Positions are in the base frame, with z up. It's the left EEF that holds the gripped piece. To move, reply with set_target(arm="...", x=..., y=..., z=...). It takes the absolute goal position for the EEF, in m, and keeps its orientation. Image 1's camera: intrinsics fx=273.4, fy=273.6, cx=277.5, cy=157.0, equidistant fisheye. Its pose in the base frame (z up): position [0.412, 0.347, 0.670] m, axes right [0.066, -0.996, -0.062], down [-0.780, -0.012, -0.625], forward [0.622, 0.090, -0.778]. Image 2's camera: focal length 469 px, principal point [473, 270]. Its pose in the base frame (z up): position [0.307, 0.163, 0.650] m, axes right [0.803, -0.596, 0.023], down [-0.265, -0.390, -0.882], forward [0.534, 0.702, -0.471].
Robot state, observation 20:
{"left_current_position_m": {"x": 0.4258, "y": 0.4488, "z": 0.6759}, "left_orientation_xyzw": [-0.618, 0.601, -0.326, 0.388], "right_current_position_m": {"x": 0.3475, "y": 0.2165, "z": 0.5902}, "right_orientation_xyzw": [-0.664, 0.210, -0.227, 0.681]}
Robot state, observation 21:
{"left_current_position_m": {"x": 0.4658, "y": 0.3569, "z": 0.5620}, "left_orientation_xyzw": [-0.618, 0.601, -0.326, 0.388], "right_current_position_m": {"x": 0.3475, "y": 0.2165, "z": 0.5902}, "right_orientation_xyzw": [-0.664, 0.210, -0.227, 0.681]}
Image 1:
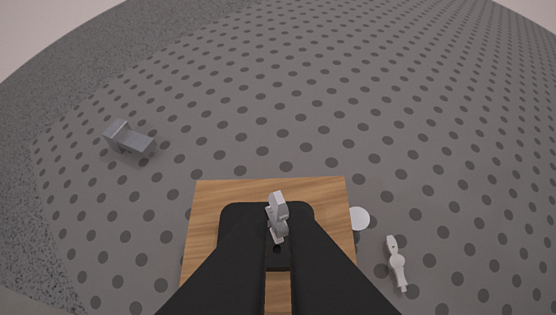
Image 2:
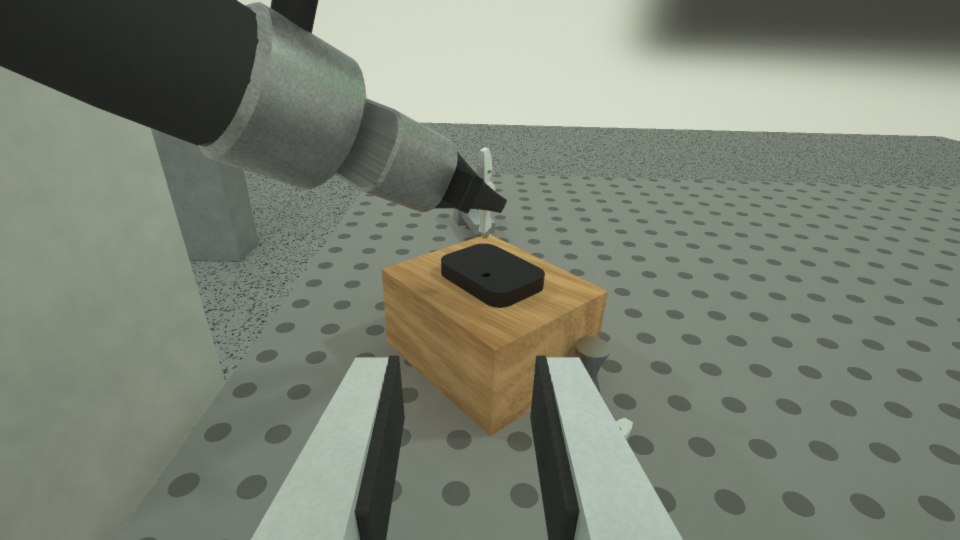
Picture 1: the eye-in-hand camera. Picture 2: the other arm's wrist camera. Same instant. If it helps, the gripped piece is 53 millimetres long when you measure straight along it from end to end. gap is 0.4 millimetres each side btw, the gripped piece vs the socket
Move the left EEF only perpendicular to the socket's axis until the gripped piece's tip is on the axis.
set_target(arm="left", x=0.4691, y=0.3588, z=0.5620)

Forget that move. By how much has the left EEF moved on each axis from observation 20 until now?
{"x": 0.0400, "y": -0.0919, "z": -0.1139}

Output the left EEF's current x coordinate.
0.4658 m

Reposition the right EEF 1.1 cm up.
set_target(arm="right", x=0.3475, y=0.2165, z=0.6012)
